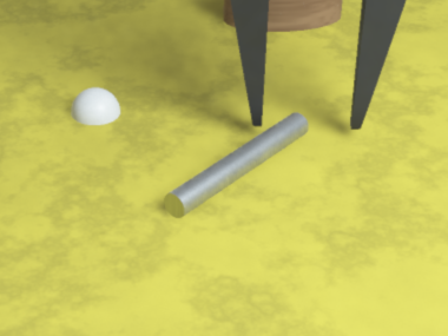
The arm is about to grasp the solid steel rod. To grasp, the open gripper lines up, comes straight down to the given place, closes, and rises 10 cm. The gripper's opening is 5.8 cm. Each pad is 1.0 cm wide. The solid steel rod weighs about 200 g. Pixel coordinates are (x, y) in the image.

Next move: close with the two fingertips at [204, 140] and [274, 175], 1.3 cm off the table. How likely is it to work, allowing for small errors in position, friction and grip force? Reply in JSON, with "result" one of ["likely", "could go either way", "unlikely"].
{"result": "could go either way"}
